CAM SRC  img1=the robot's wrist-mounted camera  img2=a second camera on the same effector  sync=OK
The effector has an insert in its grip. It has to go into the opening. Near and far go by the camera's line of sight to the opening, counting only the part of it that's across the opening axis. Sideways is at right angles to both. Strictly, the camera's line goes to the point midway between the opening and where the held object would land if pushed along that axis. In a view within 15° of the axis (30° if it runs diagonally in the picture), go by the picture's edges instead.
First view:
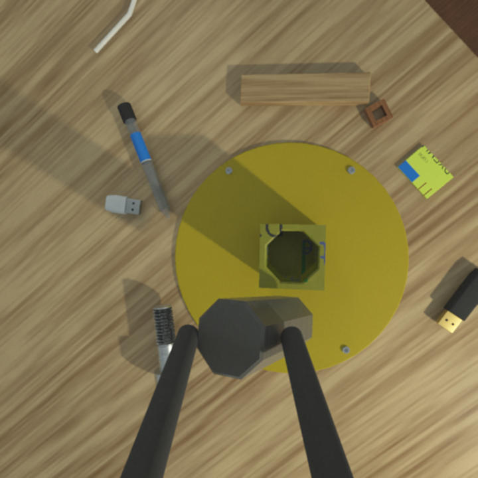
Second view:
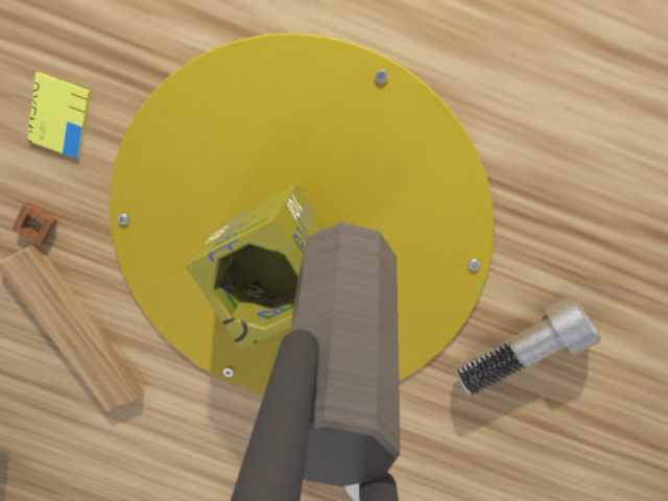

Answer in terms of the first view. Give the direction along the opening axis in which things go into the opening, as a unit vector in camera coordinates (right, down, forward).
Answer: [0.14, -0.03, 0.99]
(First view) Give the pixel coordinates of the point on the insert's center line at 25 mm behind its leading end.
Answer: (272, 326)
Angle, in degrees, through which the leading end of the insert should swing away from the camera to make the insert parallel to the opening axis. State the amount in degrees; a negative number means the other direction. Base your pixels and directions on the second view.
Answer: +19.1
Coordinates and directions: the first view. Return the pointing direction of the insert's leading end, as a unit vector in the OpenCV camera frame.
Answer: [0.45, 0.13, 0.89]
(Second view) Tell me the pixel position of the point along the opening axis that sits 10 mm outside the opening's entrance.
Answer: (250, 299)
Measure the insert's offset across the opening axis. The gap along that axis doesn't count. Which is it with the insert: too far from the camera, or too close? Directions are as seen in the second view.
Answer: Too close to the camera, 29.2 mm.
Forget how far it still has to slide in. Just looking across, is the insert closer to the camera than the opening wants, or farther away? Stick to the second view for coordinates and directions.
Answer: closer
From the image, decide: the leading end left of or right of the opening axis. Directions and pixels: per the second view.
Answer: right
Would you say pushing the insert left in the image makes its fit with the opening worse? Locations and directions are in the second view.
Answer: No
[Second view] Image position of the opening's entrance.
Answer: (256, 287)
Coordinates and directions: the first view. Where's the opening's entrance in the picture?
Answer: (292, 256)
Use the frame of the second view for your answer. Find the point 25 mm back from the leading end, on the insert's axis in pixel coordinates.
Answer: (344, 309)
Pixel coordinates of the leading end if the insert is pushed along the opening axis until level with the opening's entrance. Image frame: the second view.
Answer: (350, 249)
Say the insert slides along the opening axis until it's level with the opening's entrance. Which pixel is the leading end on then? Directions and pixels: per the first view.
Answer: (287, 319)
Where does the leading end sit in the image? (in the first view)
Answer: (287, 322)
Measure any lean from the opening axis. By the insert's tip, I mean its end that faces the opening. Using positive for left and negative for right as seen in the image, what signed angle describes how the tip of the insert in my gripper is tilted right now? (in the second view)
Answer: 8.9°
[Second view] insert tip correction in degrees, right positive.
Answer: 8.9
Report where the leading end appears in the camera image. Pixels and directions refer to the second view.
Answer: (348, 257)
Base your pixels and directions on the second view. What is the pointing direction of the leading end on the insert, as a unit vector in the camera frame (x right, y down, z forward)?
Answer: [0.06, -0.68, 0.73]
